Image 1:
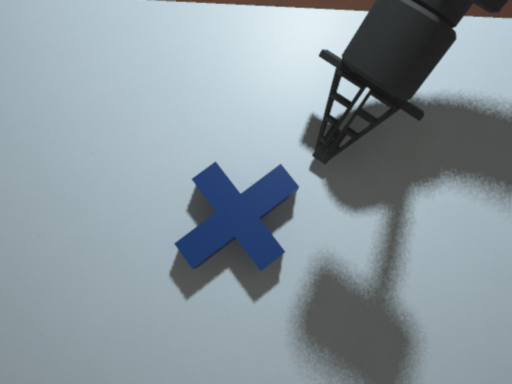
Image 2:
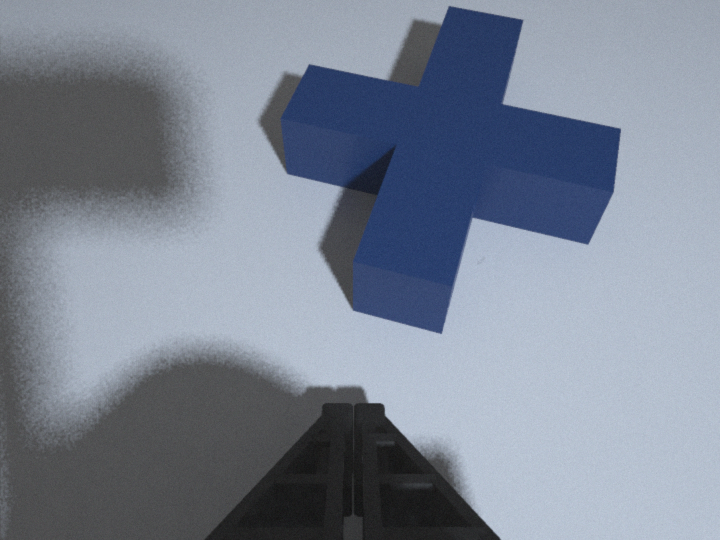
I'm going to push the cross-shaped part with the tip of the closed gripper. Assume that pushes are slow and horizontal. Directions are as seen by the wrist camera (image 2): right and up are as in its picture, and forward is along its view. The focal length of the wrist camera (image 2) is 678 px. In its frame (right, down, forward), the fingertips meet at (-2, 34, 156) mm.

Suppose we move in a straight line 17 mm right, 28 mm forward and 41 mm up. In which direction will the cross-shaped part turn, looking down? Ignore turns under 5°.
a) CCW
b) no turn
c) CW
b

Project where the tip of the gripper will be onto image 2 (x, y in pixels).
(418, 241)

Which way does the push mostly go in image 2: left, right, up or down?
up

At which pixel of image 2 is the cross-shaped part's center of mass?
(445, 152)

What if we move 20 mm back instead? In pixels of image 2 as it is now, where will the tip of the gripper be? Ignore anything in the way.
(352, 437)

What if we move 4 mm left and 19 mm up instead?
(336, 335)

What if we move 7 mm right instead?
(383, 416)

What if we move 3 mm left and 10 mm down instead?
(342, 457)

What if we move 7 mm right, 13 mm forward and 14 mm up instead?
(379, 350)

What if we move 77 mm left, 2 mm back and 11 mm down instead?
(13, 467)
